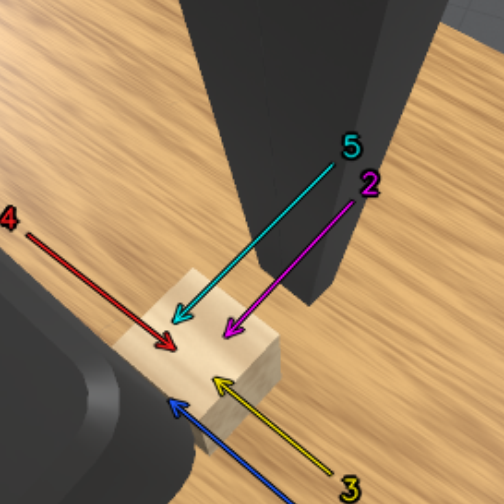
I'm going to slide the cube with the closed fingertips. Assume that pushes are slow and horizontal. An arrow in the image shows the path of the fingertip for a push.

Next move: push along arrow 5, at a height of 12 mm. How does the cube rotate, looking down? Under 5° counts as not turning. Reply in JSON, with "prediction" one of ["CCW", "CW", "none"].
{"prediction": "CCW"}
